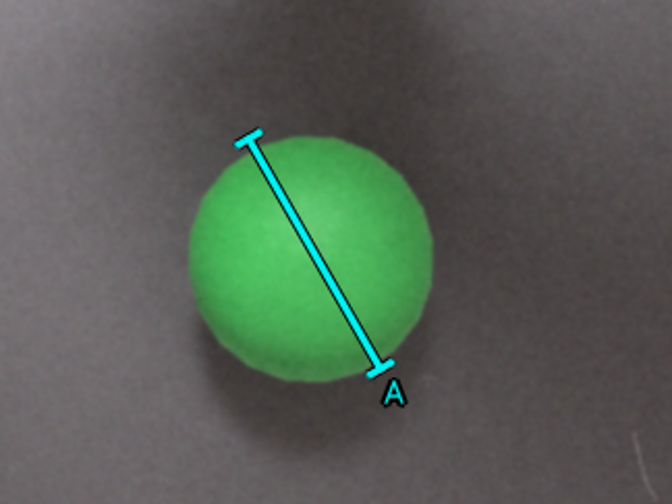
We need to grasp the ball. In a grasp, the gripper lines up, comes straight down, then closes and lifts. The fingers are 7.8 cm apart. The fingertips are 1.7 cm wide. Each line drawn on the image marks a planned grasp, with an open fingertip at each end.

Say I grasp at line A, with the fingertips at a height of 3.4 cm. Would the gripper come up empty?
No.
